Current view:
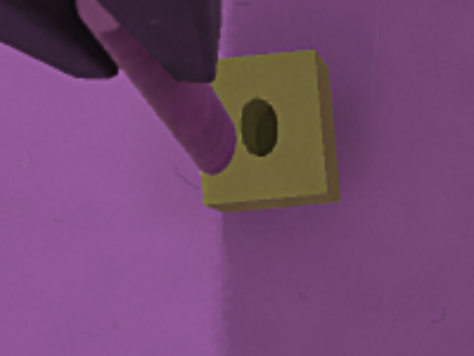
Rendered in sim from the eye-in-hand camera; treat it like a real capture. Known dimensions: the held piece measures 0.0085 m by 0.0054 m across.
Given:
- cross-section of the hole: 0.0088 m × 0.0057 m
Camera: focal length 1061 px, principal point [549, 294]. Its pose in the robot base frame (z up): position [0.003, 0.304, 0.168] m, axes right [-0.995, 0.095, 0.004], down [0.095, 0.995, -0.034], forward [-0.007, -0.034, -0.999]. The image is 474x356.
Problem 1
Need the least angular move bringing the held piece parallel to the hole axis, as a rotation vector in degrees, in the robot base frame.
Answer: [-9, 5, 0]
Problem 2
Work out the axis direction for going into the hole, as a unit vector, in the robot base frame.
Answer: [0.00, 0.00, -1.00]
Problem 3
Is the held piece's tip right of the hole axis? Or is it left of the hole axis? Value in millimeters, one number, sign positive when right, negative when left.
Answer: 1.8
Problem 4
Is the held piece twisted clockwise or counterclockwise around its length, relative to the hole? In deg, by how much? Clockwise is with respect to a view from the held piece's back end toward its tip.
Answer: Clockwise, 7°
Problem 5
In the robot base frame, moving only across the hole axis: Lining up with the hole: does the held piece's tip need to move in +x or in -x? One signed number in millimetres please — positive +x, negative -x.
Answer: 1.1
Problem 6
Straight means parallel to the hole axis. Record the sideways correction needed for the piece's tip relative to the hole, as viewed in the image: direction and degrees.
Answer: Right, 4°
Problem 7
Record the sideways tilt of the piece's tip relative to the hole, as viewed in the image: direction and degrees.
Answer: Left, 4°
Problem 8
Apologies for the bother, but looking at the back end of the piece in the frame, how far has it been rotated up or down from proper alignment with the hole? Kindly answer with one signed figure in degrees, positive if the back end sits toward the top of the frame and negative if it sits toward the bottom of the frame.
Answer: +10°
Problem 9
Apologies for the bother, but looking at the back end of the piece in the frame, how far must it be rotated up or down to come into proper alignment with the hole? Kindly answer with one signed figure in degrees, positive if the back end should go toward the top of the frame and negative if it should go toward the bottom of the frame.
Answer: -10°
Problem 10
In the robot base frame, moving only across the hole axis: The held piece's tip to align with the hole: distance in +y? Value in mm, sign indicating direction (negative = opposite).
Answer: -7.2
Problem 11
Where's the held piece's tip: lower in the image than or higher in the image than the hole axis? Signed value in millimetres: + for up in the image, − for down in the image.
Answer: -7.1
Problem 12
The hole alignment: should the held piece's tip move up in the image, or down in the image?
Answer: Up
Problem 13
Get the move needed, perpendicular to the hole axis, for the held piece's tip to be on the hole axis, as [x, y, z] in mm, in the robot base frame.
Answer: [1.1, -7.2, 0.0]
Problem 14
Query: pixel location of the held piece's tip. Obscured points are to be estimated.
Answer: [214, 142]
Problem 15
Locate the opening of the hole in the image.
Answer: [259, 127]
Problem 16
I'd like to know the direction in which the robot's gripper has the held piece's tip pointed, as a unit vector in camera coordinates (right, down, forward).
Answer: [-0.08, 0.20, 0.98]
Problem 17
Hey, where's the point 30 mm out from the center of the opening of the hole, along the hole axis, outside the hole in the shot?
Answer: [192, 79]
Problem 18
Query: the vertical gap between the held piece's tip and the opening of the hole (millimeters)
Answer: 27.0 mm
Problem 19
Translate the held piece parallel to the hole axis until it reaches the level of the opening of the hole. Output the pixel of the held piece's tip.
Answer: [270, 174]
